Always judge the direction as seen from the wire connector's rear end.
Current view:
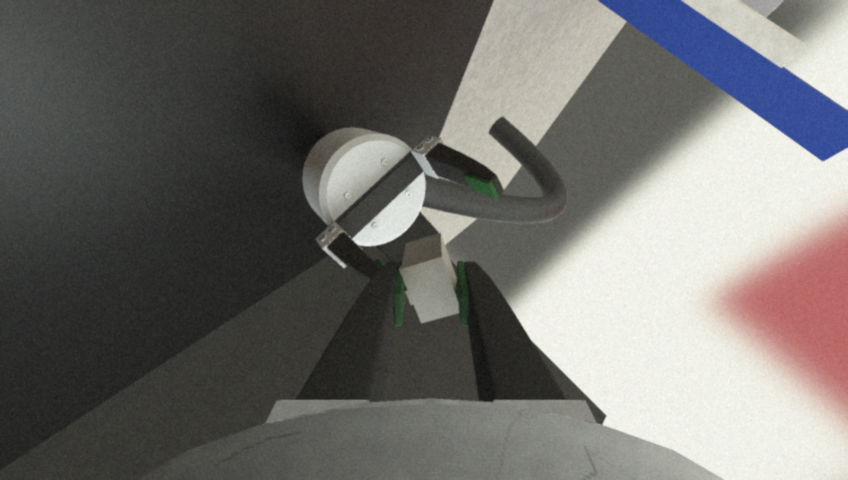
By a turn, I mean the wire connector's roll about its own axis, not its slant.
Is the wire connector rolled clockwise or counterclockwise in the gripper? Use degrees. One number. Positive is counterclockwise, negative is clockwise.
19

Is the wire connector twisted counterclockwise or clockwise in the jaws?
counterclockwise
